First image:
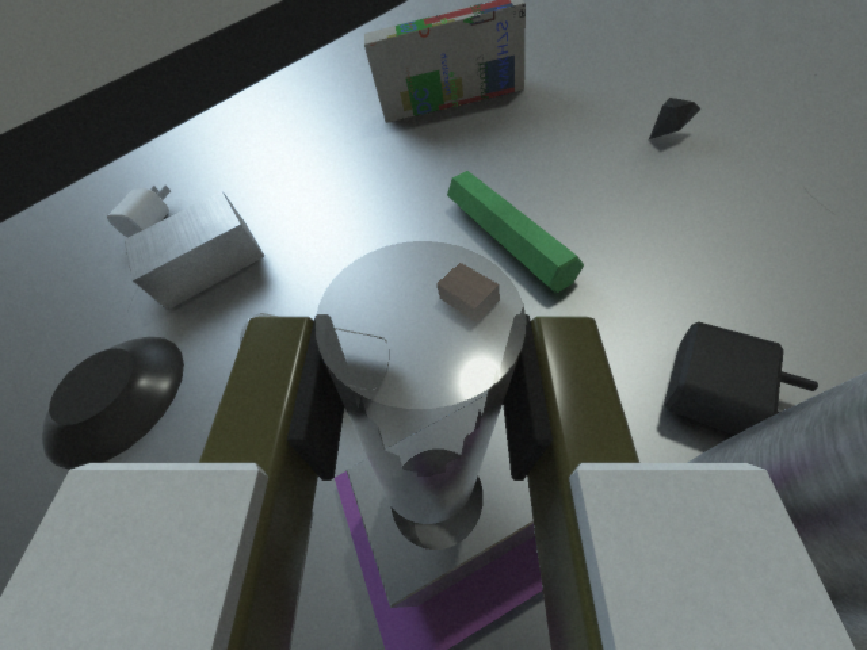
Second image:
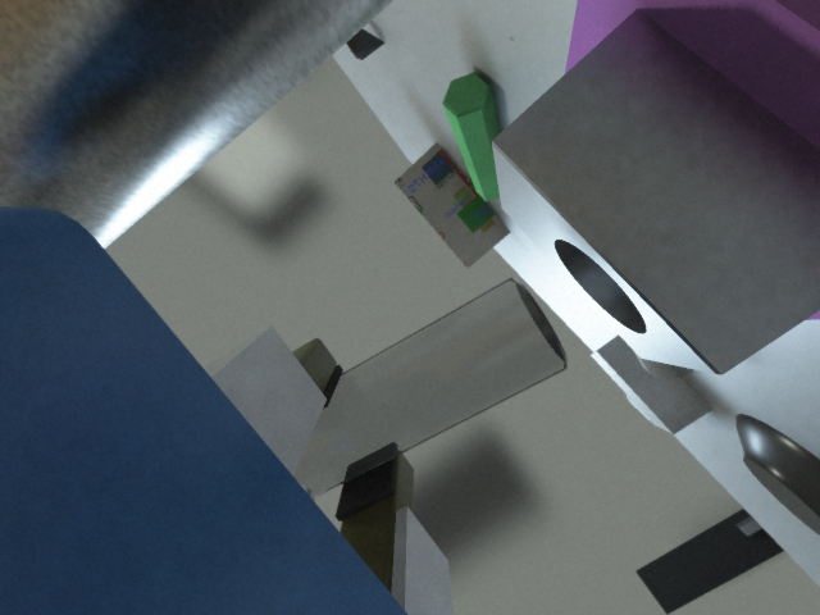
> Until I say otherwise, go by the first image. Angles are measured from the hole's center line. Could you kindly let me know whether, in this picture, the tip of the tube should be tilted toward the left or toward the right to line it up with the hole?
The tip should be tilted toward the right.
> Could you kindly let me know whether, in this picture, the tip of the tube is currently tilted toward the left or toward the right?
The tip is tilted toward the left.
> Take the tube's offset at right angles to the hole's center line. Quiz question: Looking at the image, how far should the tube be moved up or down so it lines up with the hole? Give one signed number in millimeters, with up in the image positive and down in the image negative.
-3 mm
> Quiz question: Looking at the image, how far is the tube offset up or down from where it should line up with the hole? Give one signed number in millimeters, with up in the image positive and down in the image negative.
+3 mm
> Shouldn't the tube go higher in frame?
No
